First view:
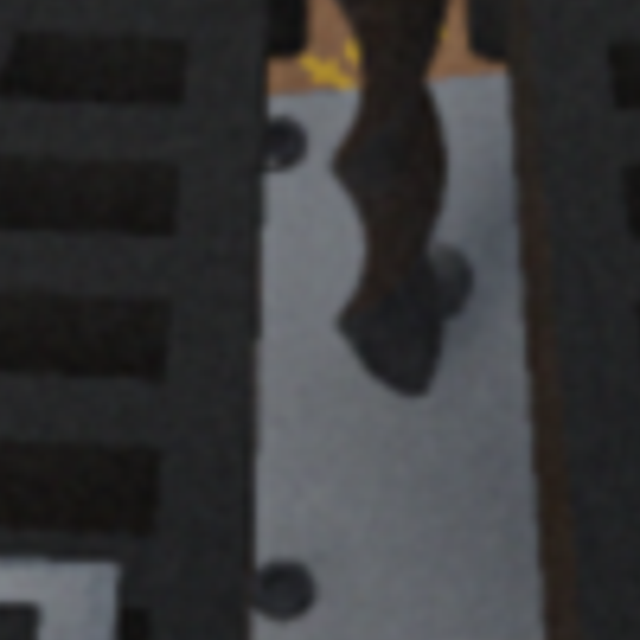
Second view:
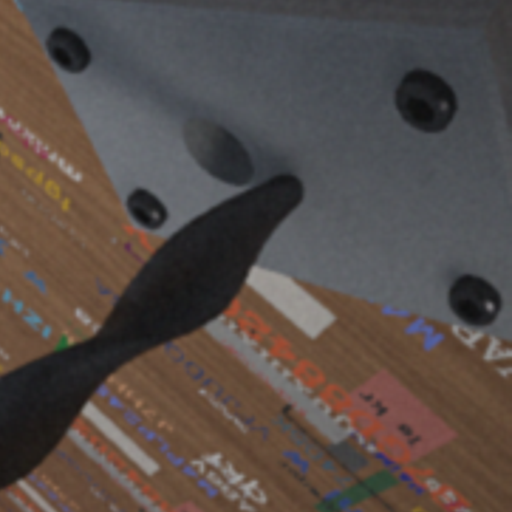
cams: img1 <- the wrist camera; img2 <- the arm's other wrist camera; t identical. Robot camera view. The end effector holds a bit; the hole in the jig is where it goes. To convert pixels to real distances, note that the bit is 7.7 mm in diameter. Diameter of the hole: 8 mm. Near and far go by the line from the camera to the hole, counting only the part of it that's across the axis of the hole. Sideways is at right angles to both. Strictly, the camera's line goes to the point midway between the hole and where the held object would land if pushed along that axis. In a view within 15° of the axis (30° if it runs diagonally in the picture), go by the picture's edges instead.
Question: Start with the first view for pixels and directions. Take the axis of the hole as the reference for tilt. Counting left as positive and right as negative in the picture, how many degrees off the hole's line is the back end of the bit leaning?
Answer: -8°

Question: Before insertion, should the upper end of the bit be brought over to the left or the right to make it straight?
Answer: left

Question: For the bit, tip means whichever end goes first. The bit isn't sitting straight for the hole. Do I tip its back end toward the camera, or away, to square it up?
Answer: Toward

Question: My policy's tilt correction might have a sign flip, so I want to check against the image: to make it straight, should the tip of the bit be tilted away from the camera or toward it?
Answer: The tip should be tilted away from the camera.

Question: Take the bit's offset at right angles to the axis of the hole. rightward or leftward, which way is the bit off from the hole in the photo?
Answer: leftward

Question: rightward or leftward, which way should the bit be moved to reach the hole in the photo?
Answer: rightward

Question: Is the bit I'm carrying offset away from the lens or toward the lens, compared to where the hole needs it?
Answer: It's offset toward the lens.

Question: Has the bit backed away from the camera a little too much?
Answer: No

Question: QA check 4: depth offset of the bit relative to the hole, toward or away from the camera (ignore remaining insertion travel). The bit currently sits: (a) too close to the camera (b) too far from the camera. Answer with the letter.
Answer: a
